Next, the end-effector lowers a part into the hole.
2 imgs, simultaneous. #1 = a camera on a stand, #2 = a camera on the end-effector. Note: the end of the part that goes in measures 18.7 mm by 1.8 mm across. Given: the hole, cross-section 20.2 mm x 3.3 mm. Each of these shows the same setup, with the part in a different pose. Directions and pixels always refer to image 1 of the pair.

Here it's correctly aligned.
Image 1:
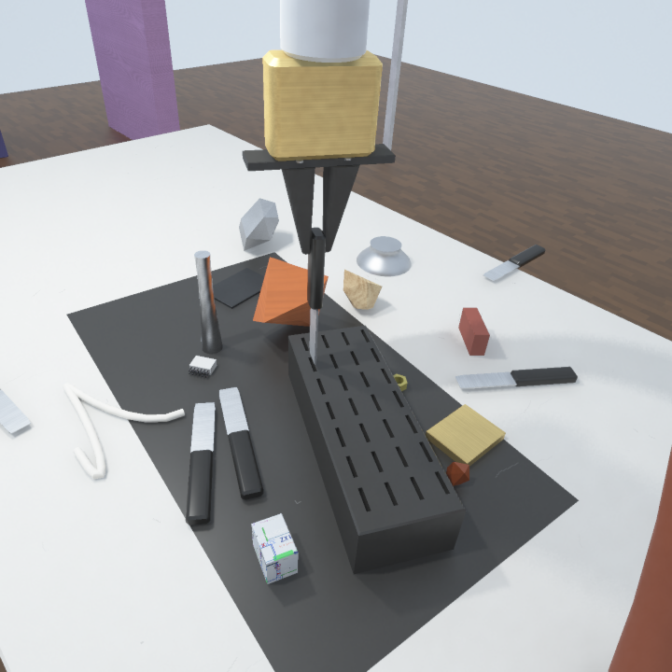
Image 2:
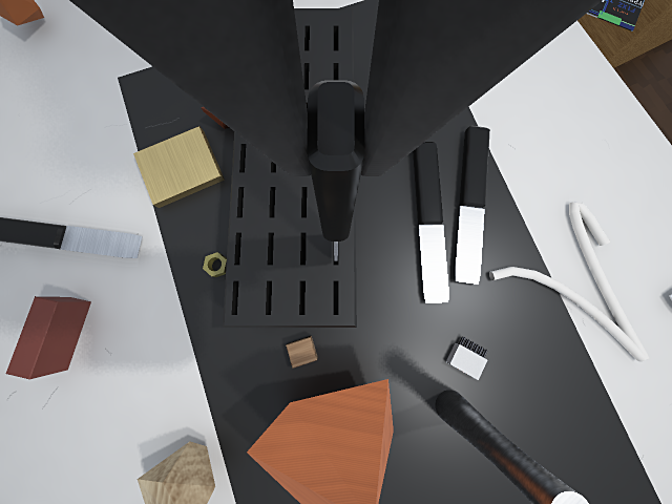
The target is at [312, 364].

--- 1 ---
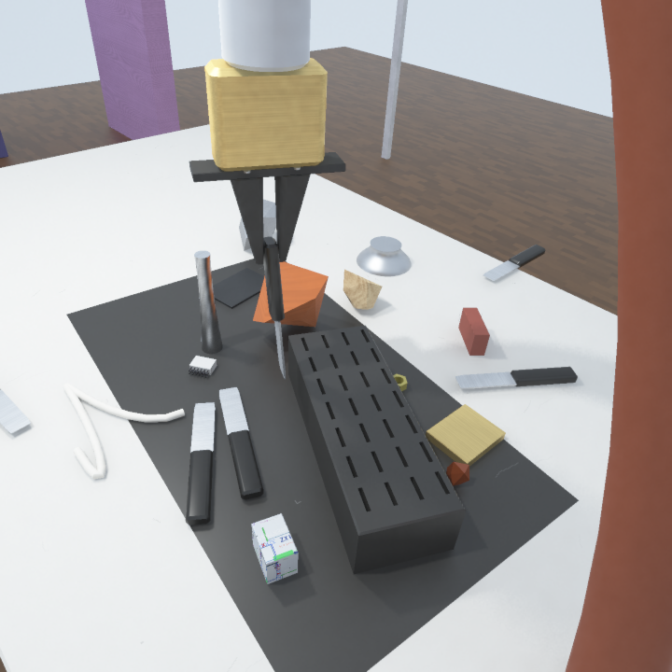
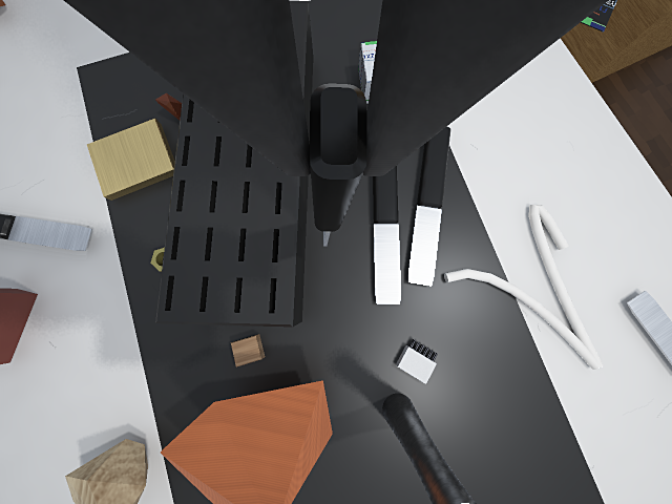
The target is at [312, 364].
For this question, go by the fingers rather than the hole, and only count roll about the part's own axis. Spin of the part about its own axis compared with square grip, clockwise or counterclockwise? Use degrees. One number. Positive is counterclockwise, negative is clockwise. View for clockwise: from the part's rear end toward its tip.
0
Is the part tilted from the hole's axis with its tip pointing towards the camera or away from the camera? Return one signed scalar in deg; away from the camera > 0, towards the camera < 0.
-4
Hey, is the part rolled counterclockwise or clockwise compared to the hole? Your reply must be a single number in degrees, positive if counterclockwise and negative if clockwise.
1
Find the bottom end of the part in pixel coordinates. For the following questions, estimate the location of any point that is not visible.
[282, 373]
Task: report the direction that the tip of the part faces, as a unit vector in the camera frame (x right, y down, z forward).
[0.03, 0.83, 0.56]
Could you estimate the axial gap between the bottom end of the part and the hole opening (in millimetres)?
2 mm
